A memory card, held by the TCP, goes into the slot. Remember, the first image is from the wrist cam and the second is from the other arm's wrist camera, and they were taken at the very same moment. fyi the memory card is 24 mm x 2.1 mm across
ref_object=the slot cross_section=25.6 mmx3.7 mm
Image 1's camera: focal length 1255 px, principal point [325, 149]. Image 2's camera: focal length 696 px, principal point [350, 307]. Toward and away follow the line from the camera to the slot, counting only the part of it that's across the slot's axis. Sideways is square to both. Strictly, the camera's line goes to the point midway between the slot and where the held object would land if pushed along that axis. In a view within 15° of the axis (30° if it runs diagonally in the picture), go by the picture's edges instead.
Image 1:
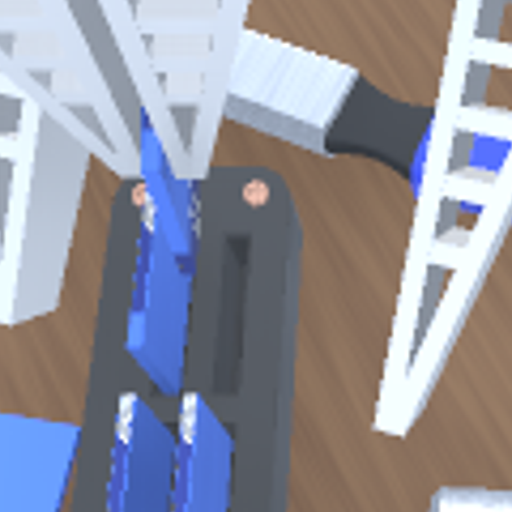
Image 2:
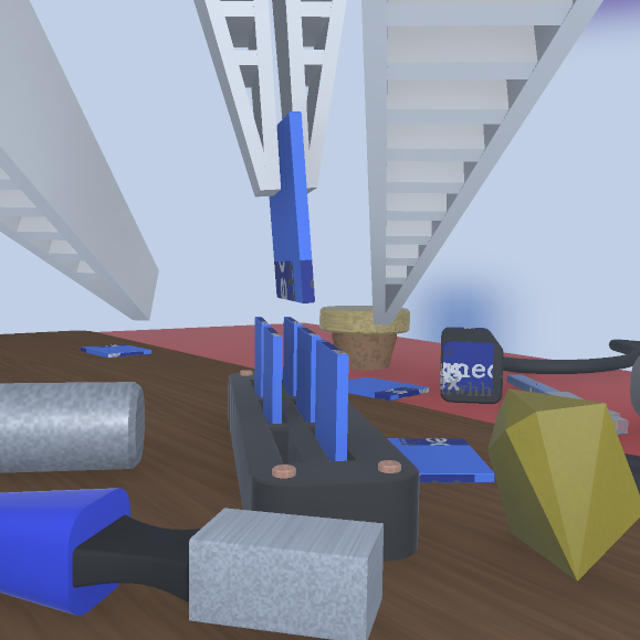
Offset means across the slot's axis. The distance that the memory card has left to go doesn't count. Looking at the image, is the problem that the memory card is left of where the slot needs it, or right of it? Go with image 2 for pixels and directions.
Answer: It's right of it.

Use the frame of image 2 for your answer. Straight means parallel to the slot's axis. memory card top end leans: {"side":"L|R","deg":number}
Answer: {"side":"L","deg":5}

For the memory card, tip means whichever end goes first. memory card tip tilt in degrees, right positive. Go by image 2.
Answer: 5

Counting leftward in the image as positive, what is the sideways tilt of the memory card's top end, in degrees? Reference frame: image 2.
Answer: 5°

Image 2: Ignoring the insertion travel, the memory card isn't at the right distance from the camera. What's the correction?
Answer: Move it farther from the camera.
